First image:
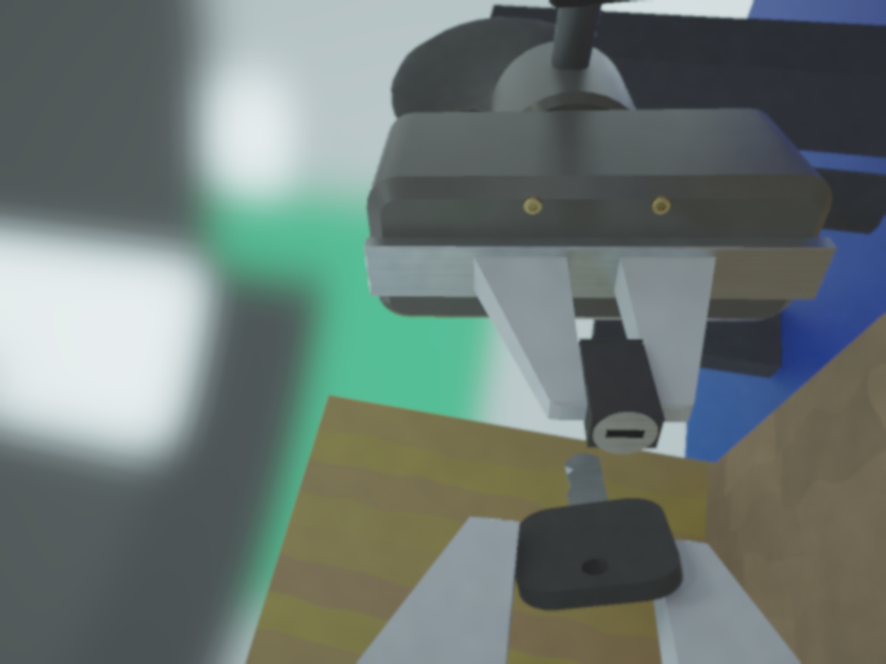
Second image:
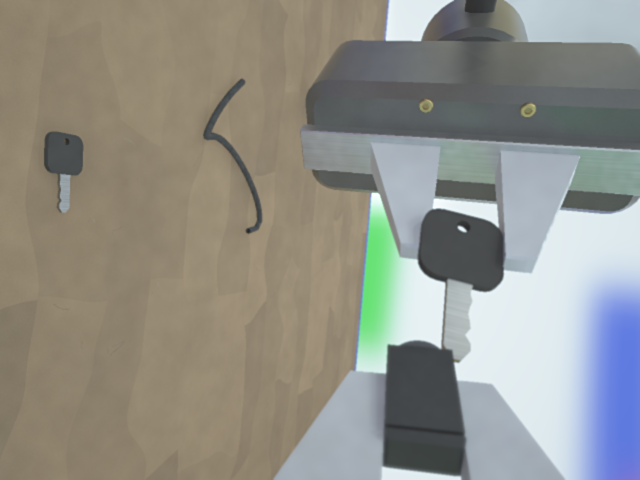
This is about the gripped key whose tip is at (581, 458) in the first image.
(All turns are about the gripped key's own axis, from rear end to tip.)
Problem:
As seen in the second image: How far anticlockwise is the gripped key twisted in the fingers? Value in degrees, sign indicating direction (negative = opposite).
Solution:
-15

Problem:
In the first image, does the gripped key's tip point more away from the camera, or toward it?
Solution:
Away

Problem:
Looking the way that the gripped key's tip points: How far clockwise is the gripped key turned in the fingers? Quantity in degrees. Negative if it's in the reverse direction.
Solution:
-15

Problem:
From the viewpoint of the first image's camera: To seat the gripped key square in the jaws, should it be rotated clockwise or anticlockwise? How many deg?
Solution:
Clockwise, 15°
